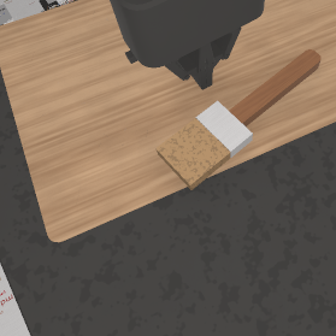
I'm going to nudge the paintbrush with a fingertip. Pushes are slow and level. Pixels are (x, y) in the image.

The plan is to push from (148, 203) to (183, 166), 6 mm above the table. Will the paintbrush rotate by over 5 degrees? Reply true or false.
false
